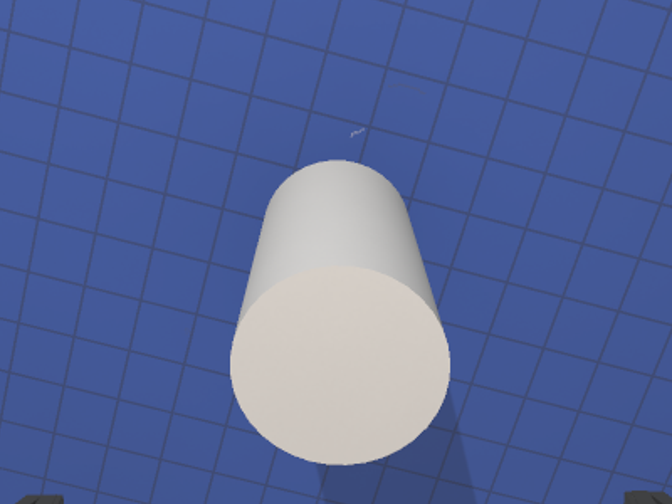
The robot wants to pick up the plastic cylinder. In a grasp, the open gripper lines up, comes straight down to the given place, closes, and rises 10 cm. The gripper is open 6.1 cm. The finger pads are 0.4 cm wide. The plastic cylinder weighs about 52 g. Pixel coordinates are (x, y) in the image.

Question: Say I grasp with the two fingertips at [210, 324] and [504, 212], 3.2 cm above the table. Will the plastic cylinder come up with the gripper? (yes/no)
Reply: yes
